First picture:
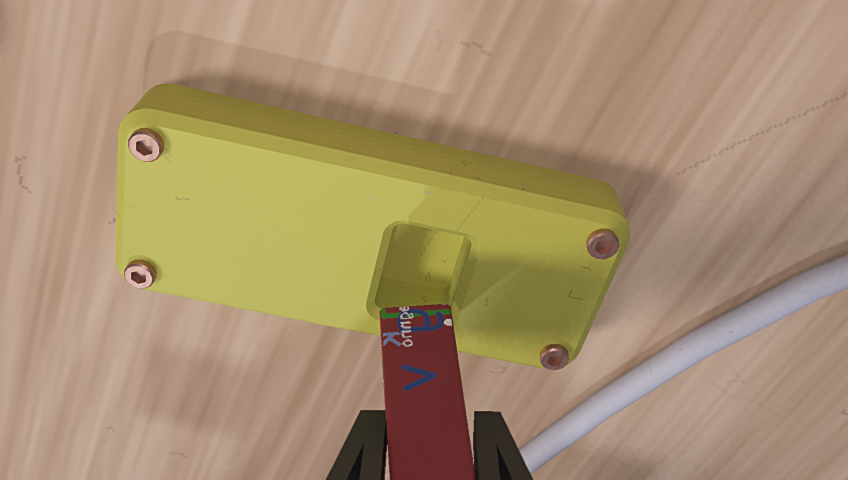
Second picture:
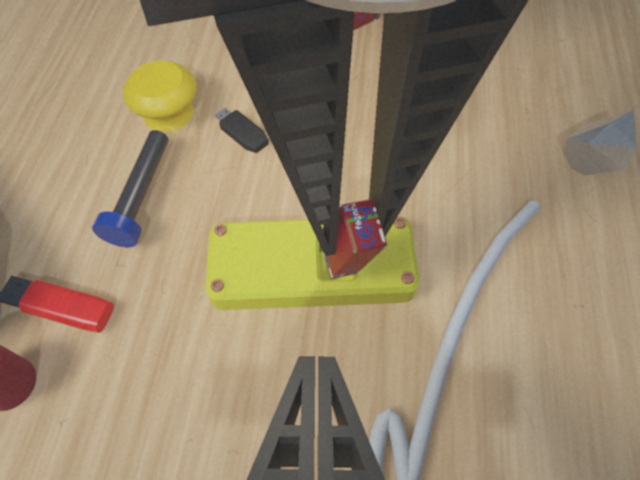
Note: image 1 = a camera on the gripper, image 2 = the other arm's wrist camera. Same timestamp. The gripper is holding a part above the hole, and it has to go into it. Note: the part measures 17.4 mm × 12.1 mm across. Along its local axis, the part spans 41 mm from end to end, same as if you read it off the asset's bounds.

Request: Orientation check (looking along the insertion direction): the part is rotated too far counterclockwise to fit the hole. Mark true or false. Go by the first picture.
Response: True
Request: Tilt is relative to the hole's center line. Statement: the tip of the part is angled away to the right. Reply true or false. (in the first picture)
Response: false
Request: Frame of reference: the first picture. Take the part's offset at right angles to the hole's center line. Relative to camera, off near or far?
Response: Far
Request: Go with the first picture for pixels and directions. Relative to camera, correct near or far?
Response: Near
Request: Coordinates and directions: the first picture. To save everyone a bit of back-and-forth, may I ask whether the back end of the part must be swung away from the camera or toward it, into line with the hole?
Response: Toward
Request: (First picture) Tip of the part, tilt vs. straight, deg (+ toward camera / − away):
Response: 14°
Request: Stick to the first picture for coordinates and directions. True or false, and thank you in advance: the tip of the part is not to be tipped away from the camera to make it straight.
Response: False
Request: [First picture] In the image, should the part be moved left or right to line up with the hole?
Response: Right
